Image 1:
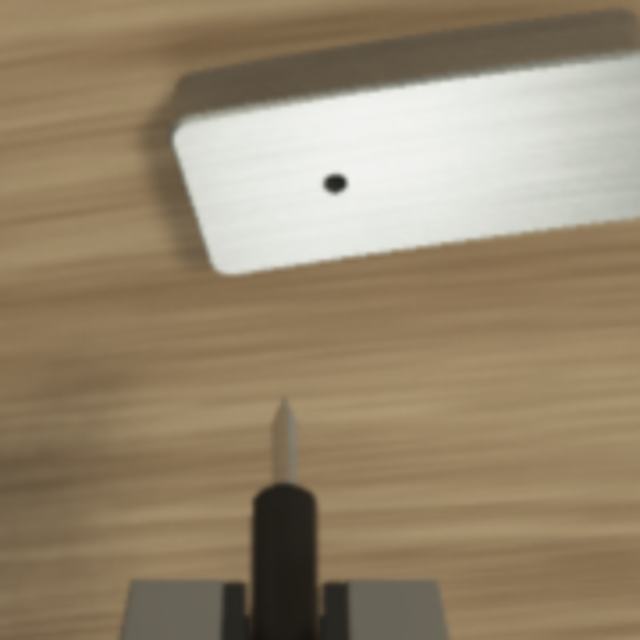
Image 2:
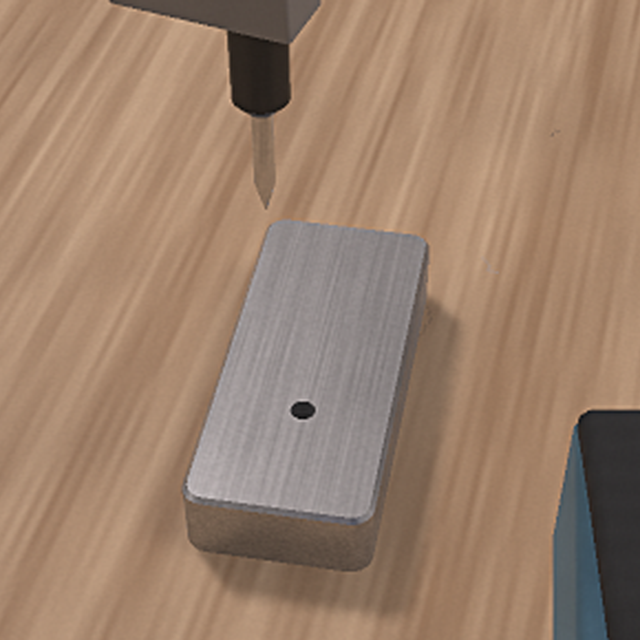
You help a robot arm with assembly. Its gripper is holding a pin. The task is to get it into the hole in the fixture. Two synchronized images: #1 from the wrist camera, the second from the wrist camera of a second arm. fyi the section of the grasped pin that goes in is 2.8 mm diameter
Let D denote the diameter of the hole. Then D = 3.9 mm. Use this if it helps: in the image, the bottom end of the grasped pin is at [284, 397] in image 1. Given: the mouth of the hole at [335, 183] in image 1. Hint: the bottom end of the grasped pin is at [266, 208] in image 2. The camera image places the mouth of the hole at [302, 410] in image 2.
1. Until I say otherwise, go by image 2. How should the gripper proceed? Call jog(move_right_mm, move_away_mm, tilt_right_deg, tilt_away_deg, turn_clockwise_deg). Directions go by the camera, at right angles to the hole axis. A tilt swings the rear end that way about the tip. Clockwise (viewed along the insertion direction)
jog(4.1, 5.8, 0, 0, 0)
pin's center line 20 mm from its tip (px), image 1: [284, 529]
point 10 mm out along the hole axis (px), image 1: [337, 228]
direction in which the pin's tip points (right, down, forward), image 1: [0.00, -0.81, 0.59]
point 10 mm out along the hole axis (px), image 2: [301, 363]
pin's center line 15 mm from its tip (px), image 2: [261, 107]
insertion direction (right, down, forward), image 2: [-0.02, 0.63, 0.77]
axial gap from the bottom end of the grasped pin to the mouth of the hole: 43.5 mm
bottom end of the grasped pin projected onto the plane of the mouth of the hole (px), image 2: [276, 438]
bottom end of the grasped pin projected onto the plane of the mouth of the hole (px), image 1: [284, 175]
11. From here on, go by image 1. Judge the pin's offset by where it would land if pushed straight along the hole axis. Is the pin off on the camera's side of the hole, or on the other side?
the camera's side
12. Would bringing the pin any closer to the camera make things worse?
Yes
